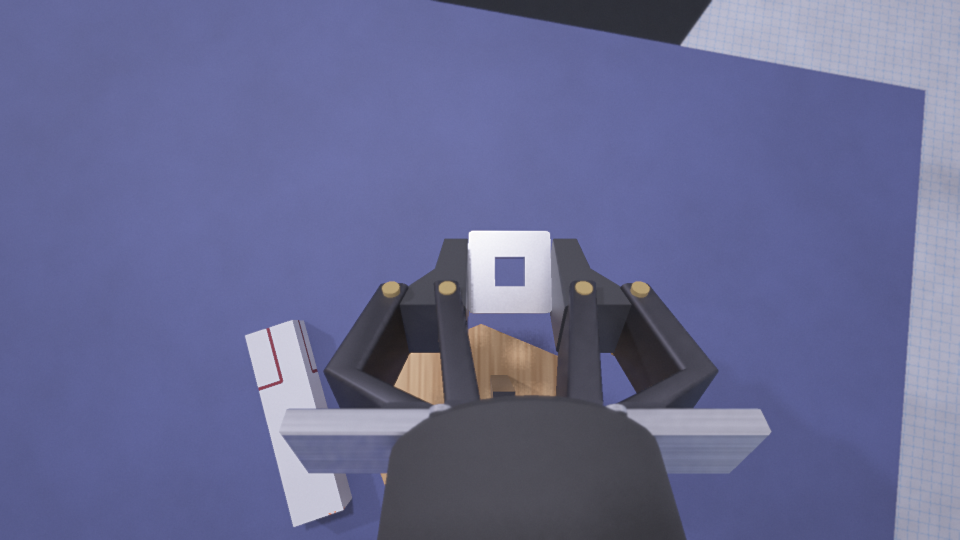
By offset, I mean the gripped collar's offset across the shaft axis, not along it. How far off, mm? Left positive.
-1 mm
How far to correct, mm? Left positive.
1 mm
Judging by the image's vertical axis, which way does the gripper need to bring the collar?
Down
